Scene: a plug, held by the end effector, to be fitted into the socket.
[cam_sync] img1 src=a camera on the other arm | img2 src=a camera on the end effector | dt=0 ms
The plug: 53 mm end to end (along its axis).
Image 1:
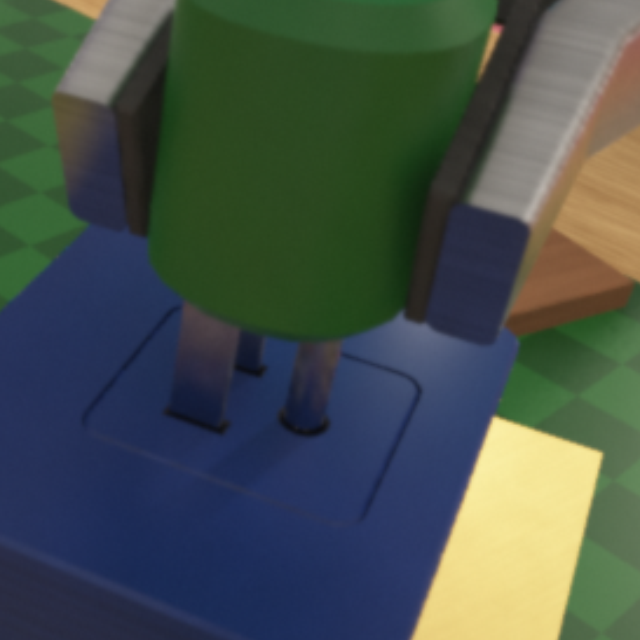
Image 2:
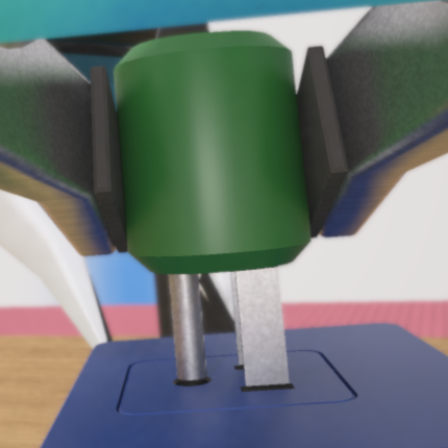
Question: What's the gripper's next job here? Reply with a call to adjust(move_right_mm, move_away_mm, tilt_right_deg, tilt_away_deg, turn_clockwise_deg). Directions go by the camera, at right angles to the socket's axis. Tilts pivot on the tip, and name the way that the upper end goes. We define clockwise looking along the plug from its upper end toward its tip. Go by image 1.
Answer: adjust(0.1, 0.2, 0, 0, 0)
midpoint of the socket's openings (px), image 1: [256, 403]
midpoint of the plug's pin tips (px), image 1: [255, 403]
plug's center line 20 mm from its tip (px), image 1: [284, 259]
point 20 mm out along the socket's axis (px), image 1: [285, 260]
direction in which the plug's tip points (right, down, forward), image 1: [-0.06, 0.79, 0.61]
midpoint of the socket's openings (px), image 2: [229, 378]
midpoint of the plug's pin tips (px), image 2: [229, 376]
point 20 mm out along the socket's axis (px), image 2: [217, 250]
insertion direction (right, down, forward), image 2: [0.08, 0.99, -0.08]
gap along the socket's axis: 0 mm
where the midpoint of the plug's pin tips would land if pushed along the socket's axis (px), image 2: [229, 378]
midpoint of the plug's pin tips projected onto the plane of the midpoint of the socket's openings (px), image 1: [255, 404]
